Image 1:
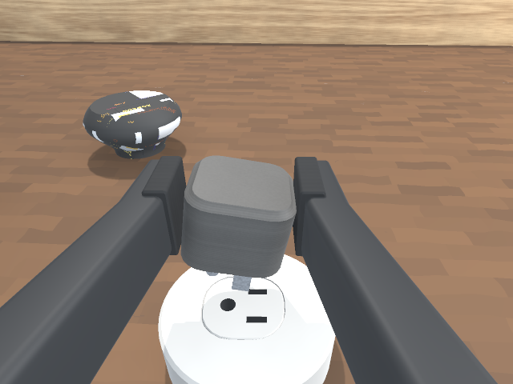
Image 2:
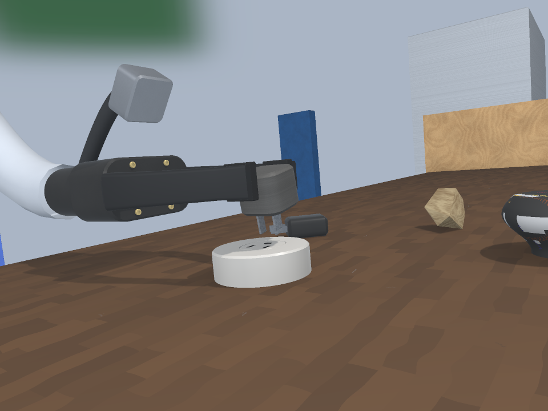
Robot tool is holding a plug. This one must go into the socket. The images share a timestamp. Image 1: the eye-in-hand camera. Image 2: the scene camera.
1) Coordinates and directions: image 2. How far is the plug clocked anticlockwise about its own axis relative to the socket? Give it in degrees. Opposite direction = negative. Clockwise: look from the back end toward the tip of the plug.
0
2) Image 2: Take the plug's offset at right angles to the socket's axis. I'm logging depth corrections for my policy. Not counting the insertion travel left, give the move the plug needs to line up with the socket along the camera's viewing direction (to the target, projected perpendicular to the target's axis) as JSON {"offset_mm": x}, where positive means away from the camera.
{"offset_mm": -1}
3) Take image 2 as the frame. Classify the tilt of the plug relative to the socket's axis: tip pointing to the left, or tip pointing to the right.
Right
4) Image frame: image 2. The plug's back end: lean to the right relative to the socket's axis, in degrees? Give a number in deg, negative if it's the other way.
-5
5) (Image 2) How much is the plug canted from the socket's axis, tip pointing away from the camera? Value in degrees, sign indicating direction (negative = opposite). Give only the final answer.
8
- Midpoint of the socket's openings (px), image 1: (243, 304)
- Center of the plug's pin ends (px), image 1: (227, 274)
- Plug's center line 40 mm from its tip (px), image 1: (242, 187)
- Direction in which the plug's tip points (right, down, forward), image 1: [-0.17, 0.82, 0.54]
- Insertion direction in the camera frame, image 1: [0.00, 0.83, 0.56]
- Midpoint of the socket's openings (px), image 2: (262, 245)
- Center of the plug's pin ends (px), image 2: (275, 230)
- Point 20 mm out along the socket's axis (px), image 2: (260, 215)
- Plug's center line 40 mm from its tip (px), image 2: (264, 173)
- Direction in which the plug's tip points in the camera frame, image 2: [0.17, 0.96, 0.24]
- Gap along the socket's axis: 9 mm
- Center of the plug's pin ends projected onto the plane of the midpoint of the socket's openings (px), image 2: (276, 243)
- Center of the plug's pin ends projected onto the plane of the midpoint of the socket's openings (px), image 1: (229, 290)
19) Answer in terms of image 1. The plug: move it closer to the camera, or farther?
Closer
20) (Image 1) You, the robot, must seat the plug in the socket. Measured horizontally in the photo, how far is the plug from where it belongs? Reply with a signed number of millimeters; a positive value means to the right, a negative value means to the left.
-5 mm
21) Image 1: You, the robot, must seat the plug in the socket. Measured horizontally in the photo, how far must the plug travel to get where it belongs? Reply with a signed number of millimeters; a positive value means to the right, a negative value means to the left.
+5 mm
